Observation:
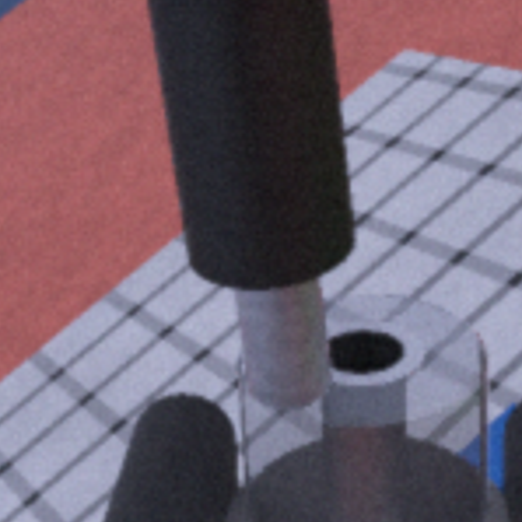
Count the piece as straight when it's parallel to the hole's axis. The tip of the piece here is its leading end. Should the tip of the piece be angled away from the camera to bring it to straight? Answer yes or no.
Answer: no
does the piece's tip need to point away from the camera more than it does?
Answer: no
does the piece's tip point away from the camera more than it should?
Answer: yes
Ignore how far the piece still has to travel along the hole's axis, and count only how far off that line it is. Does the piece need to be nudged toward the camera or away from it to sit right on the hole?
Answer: Away from it
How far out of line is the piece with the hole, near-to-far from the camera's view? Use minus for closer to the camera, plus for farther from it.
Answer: -5.3 mm
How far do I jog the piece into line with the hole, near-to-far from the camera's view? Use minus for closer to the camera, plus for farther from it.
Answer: +5.3 mm
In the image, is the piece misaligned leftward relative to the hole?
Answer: Yes
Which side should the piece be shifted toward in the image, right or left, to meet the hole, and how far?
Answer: Right, 4.7 mm
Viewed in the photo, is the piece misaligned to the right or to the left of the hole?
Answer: Left
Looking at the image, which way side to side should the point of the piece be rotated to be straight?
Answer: Left
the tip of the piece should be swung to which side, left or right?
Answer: left
